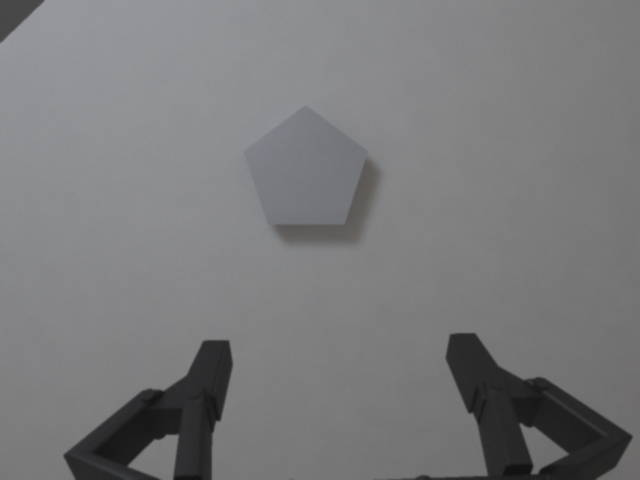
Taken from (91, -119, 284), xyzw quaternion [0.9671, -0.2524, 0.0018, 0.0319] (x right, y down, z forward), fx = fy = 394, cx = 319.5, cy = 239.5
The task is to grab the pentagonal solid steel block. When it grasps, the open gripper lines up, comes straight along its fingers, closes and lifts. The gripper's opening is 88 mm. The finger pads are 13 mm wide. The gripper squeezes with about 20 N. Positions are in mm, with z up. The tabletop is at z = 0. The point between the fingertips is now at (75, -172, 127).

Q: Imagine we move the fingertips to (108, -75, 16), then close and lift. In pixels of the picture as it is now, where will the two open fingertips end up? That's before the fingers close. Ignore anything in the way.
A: (235, 148) and (367, 145)

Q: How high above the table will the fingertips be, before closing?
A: 16 mm

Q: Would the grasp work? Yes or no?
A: No
